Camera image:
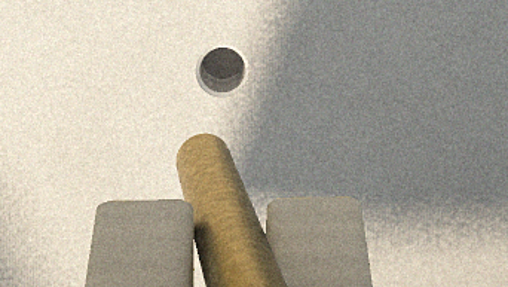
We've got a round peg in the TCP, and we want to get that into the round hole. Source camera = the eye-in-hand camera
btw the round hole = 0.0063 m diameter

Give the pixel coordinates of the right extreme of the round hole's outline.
[245, 70]

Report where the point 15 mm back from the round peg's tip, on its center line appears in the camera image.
[222, 218]

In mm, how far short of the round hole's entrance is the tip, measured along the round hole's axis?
Unclear from nearly end-on: probably 28 to 42 mm. A look from the side would settle it.

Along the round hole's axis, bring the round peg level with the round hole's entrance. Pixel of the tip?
[208, 87]

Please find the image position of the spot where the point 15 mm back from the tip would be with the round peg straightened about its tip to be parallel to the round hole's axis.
[199, 216]

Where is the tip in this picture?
[203, 160]

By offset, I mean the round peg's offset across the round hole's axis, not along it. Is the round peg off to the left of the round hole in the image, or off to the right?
It's off to the left.

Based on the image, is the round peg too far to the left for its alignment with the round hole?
Yes

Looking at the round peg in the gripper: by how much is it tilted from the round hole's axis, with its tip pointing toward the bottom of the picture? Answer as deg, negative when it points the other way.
-1

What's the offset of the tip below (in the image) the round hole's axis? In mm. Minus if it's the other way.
2.3

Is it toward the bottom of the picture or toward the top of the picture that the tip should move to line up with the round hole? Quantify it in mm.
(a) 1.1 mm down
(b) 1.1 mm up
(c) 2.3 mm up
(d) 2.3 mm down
c

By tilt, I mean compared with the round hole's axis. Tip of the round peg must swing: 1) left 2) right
2

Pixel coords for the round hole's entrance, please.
[222, 70]
